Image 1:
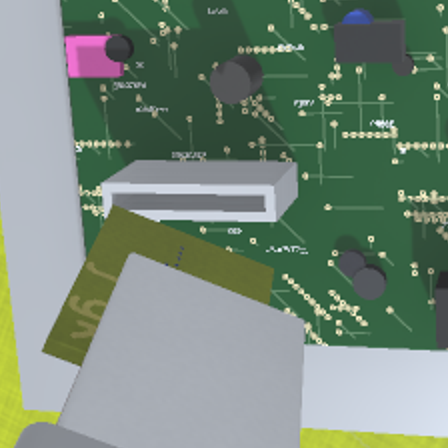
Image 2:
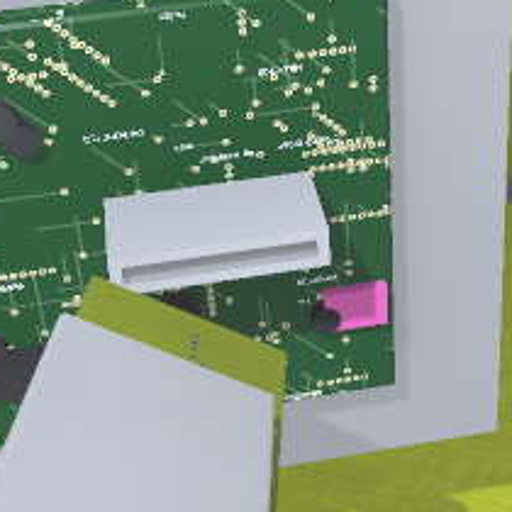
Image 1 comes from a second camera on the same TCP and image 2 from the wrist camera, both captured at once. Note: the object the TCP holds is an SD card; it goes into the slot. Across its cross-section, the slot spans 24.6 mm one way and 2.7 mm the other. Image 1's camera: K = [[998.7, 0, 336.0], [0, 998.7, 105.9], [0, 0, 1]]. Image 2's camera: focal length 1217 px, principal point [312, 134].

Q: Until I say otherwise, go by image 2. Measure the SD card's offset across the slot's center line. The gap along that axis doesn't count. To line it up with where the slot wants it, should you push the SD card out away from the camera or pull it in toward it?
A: Push out

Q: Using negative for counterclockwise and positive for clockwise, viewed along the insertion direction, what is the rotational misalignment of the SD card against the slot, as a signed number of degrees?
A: +28°

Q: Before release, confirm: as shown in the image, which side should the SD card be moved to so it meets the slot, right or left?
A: Right

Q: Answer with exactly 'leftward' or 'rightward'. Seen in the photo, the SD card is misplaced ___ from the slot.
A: leftward

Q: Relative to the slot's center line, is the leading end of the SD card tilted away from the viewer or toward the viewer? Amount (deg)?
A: away, 10°

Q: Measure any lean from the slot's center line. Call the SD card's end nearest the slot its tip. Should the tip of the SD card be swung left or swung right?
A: It should be swung left.
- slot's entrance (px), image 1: [187, 202]
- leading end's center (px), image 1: [192, 242]
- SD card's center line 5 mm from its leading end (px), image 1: [186, 260]
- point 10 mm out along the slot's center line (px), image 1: [163, 223]
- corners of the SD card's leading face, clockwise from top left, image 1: [113, 203], [274, 268], [268, 279], [108, 216]
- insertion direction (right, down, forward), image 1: [0.20, -0.20, 0.96]
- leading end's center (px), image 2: [187, 320]
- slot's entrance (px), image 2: [221, 262]
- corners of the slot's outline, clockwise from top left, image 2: [121, 268], [317, 239], [318, 257], [123, 285]
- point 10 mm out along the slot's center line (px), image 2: [230, 312]
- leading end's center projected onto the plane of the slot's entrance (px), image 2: [178, 256]
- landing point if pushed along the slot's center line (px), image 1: [220, 214]

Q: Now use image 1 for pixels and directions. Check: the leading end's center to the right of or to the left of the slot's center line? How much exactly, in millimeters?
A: right, 5.2 mm

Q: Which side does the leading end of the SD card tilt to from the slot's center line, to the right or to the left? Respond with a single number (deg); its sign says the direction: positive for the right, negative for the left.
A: -11
